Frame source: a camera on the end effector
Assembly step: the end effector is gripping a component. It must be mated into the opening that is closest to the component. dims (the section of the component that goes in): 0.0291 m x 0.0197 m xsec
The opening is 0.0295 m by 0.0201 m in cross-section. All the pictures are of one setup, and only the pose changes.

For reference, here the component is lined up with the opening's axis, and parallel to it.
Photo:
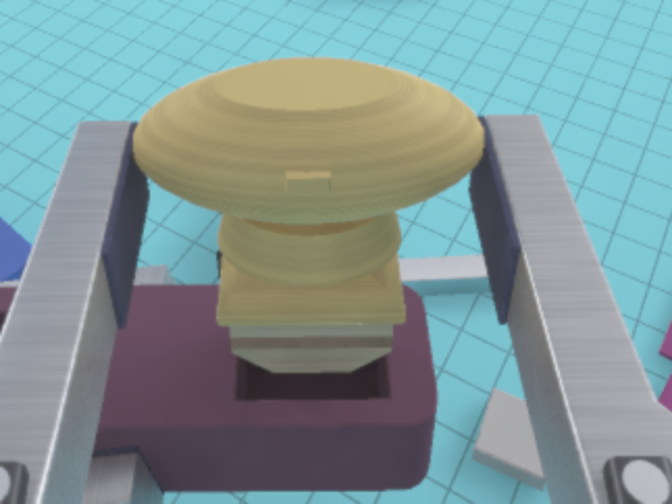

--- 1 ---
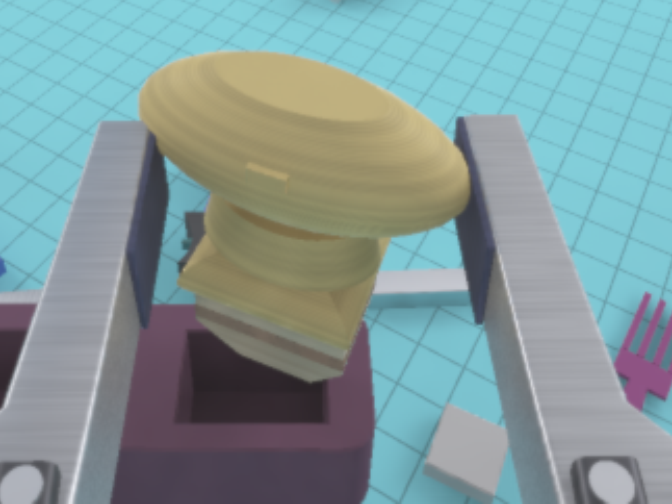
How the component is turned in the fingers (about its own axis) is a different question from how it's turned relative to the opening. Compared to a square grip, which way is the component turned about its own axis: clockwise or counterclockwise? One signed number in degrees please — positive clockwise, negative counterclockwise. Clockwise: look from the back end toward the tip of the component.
21.6
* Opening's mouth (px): [253, 374]
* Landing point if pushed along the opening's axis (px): [284, 364]
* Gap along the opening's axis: 6.4 mm

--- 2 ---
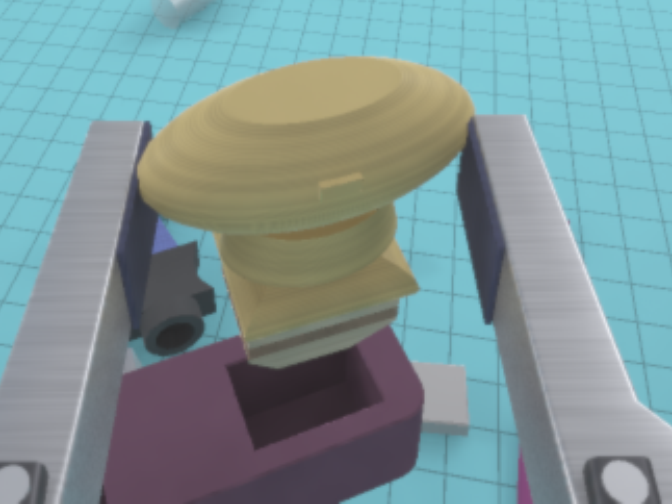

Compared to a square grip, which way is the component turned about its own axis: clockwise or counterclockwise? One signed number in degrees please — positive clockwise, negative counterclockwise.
-17.9
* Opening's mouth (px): [303, 382]
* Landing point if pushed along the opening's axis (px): [307, 391]
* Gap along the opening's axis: 19.7 mm

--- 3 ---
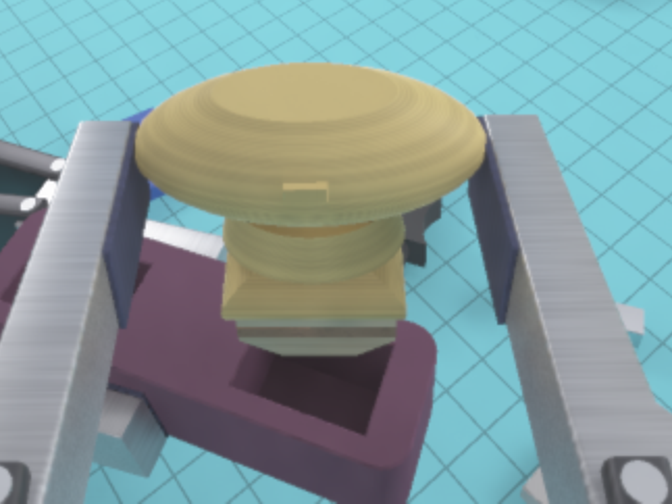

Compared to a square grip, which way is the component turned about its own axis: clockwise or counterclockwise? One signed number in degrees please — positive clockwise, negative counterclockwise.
1.7
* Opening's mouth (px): [313, 364]
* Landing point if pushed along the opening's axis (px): [321, 360]
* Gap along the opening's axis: 11.5 mm

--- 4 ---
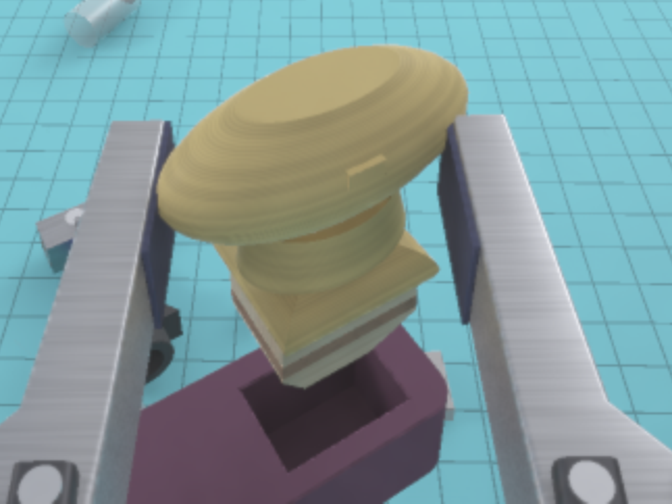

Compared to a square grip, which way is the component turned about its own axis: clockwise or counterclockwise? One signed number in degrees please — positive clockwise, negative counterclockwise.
-30.5
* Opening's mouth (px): [324, 393]
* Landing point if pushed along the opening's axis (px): [324, 393]
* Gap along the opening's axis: 15.4 mm
